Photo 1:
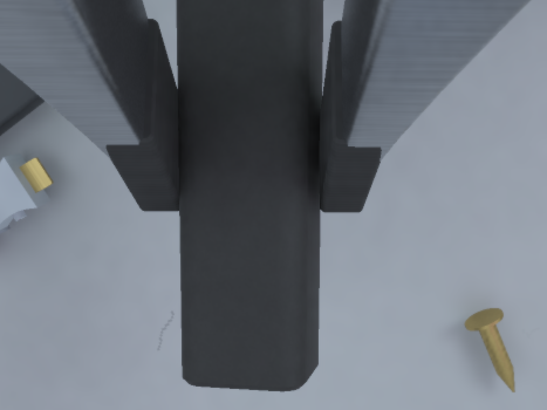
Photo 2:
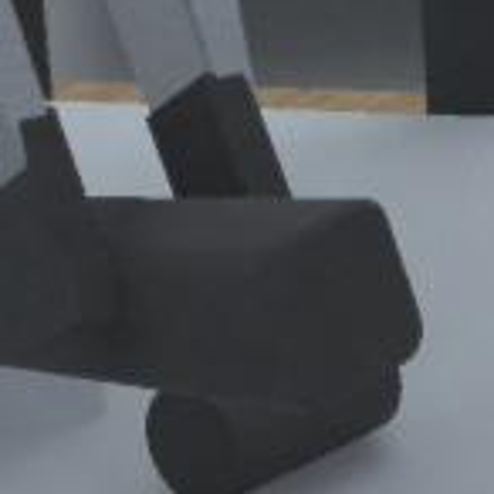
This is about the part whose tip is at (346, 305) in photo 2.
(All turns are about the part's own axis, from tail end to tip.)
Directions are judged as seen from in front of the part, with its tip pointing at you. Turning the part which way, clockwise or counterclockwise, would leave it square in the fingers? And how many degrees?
Clockwise, 12°
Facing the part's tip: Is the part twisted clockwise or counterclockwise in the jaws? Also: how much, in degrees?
Counterclockwise, 12°
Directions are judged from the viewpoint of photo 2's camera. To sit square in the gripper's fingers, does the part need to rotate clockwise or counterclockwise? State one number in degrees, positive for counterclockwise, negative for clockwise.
-12
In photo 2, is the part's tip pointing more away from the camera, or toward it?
Toward
